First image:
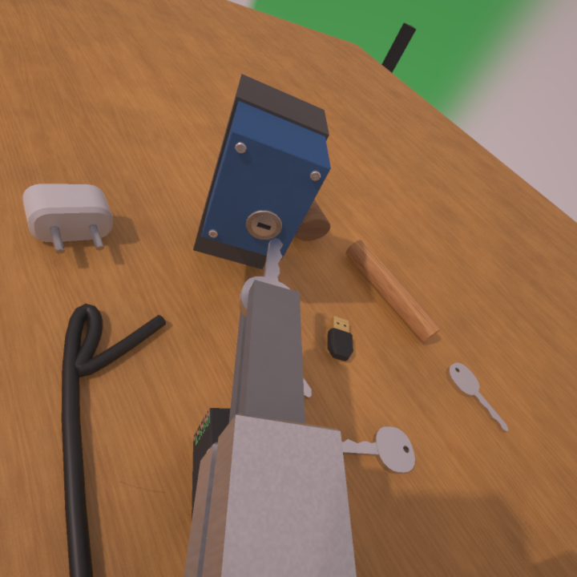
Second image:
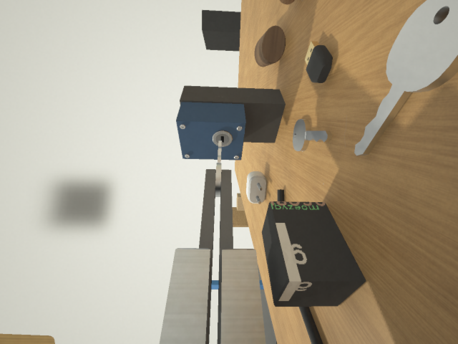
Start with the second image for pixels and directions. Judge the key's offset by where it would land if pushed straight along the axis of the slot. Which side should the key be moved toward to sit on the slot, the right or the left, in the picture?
right

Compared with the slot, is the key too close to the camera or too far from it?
Too close

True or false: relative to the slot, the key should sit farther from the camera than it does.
True

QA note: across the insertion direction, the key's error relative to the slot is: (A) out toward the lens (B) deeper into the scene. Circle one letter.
A

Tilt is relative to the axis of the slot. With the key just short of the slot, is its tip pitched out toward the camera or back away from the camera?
Out toward the camera

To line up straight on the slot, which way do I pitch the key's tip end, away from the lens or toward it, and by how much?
Away from the lens, 5°
